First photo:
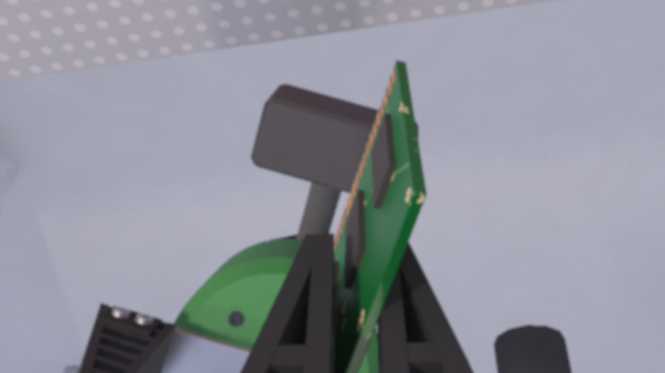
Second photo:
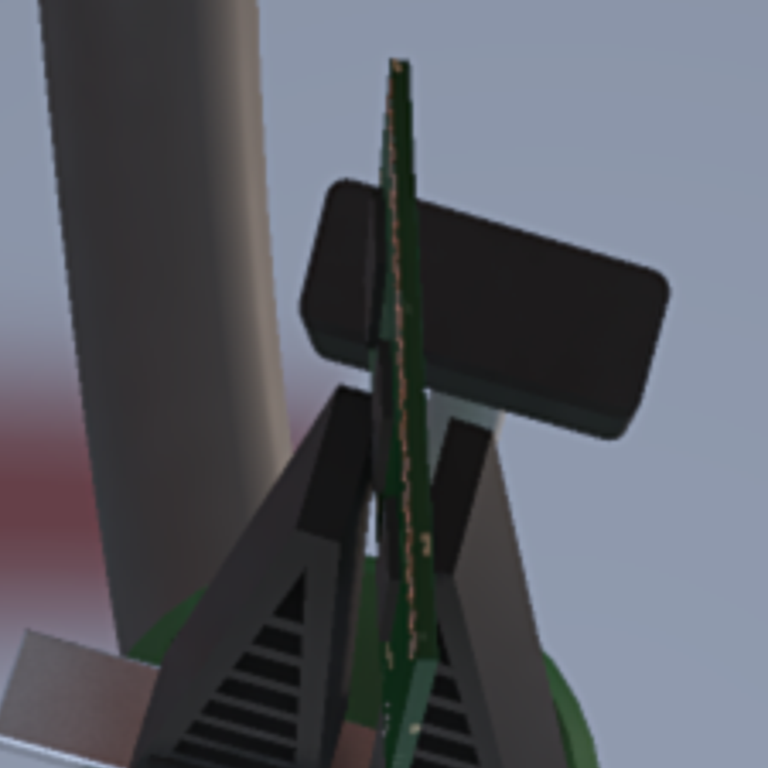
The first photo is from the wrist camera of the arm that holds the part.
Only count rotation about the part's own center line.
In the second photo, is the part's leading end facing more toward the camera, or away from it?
Toward
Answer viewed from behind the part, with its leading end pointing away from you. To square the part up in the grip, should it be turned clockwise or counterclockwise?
Counterclockwise
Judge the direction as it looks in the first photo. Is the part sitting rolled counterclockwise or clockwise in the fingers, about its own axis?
Clockwise
